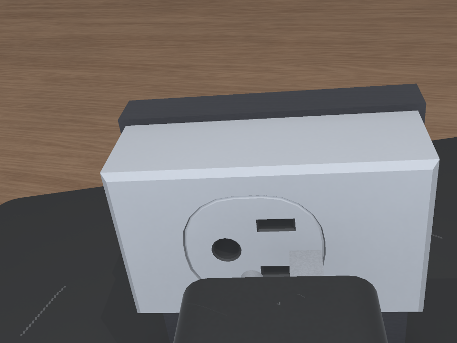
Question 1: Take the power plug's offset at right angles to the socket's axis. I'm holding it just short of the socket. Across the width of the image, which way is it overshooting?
To the right.
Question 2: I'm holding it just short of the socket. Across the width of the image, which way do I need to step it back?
To the left.
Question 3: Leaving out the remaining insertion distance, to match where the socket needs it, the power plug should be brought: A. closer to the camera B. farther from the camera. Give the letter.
A
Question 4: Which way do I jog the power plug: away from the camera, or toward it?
toward
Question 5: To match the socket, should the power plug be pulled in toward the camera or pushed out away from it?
Pulled in
